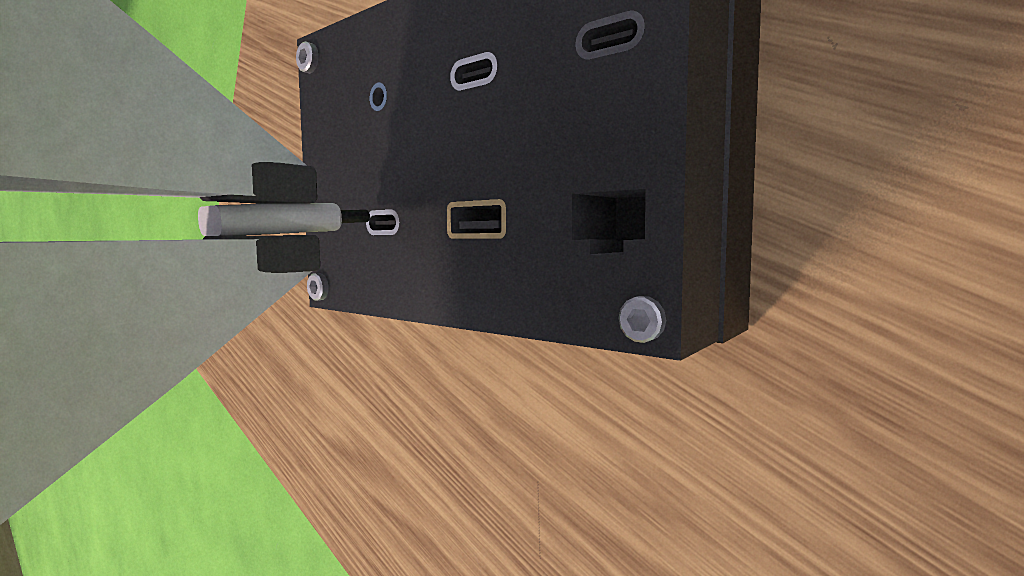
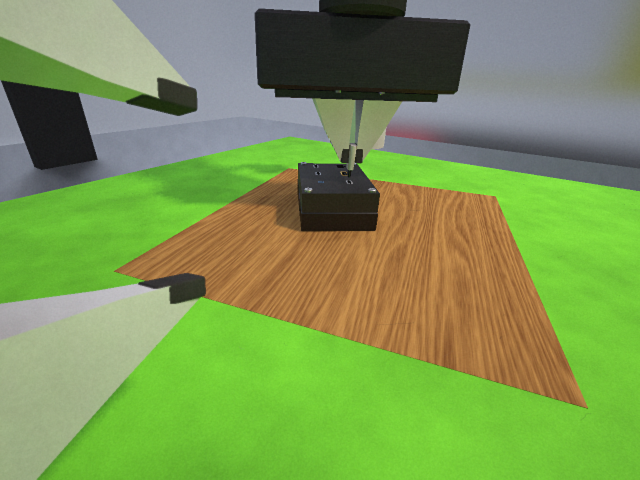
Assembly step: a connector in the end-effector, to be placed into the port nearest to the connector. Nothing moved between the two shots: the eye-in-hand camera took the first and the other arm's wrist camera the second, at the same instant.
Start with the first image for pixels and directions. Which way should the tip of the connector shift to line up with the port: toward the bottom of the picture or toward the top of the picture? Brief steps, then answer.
Tip at (359, 216), port at (382, 222)
Gap along the axis ≈ 5.8 mm
Pushed straight in, it lands at (382, 216)
Its miss has a component of 5.7 px toward the top of the picture
Scale that way ≈ 4.75 px/mm
Offset = 5.7 / 4.75 = 1.2 mm
Answer: down
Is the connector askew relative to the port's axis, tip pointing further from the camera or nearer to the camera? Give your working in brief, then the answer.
If it were straight, the connector would be seen about 54° from end-on
It's seen about 58° from end-on
Its back end leans 58 - 54 = 4° further from the camera, so its tip points nearer to the camera
Answer: nearer
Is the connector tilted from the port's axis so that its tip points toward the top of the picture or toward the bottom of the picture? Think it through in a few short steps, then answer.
Tip at (359, 216)
20 mm back along its center line: (259, 219)
If it were straight, that would be at (262, 213)
The difference has a component of 5.7 px toward the bottom of the picture
At about 5.77 px/mm, that's 5.7 / 5.77 = 1.0 mm
Its back end leans asin(1.0 / 20) = 3° that way, so its tip points toward the top of the picture
Answer: up
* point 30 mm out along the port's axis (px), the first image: (237, 220)
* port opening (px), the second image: (349, 182)
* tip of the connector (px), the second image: (348, 176)
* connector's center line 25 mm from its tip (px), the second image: (352, 148)
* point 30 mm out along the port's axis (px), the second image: (352, 148)
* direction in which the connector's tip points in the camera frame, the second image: [-0.09, 0.85, 0.51]
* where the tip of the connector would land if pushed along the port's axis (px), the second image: (348, 182)
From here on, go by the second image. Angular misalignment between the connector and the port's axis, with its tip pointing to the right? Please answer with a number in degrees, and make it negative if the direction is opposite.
-3
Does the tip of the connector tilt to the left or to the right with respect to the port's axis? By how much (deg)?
left, 3°
